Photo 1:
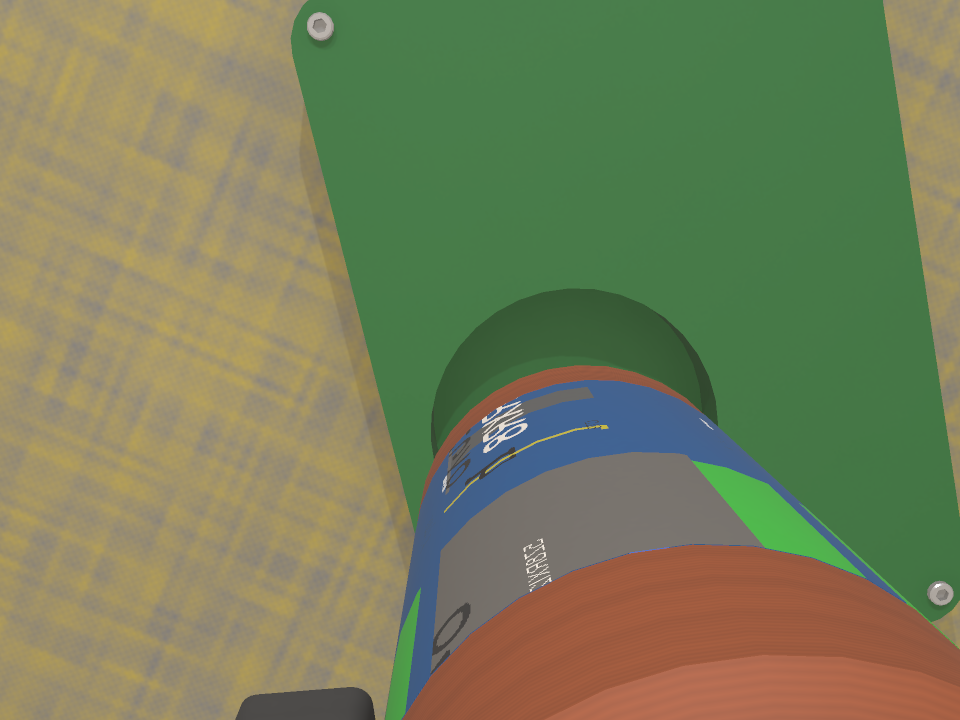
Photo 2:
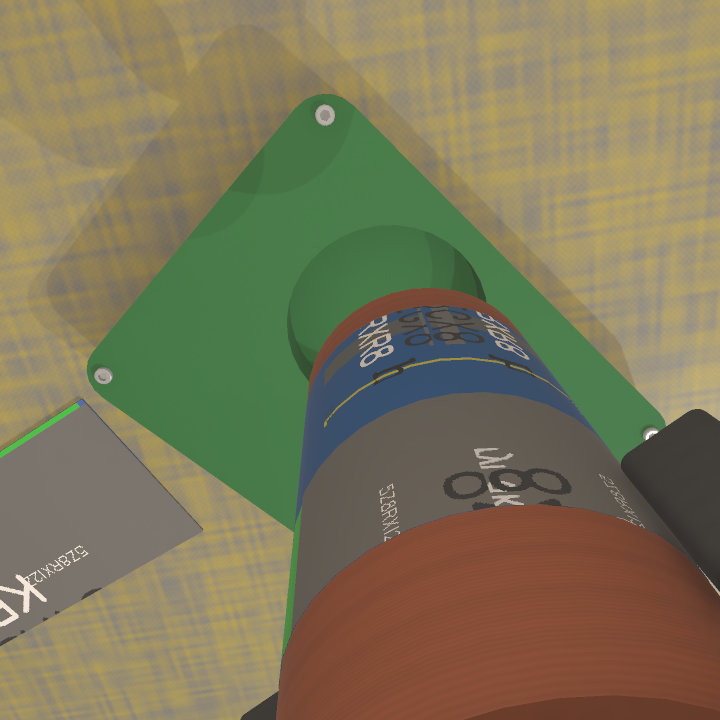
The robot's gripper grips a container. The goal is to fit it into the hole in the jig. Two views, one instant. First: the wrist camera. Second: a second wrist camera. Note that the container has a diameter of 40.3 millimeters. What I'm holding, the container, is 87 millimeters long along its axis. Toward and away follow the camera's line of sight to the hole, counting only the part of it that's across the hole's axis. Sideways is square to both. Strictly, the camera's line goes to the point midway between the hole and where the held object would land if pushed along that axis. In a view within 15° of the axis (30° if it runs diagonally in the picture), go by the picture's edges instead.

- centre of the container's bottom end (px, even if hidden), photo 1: (580, 520)
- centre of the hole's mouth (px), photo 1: (574, 431)
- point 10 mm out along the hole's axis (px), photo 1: (581, 447)
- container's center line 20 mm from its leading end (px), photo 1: (603, 586)
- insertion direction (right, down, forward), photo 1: [-0.01, -0.17, 0.99]
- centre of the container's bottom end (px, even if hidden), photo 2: (421, 392)
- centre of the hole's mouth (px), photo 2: (387, 326)
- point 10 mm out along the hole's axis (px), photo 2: (391, 341)
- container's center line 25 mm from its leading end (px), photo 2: (442, 471)
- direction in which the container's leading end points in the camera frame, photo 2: [-0.03, -0.40, 0.92]
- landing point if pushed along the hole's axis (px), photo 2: (399, 315)
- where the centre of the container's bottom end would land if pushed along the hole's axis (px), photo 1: (552, 435)

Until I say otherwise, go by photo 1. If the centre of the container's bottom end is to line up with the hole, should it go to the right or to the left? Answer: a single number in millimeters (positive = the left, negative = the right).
-4

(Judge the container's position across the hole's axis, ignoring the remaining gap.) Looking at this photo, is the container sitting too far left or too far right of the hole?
It's sitting too far left.
